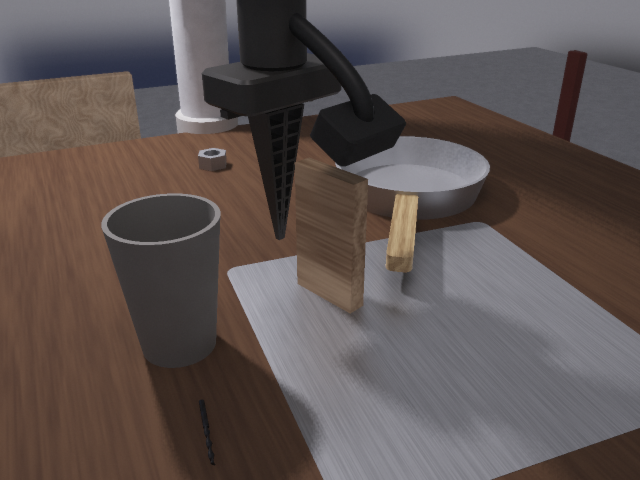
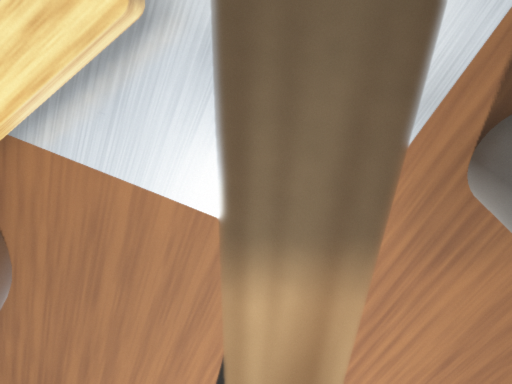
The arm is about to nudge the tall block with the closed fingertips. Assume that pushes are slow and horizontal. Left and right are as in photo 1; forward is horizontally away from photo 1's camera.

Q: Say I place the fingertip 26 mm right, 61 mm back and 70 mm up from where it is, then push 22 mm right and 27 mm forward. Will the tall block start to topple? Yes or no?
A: Yes
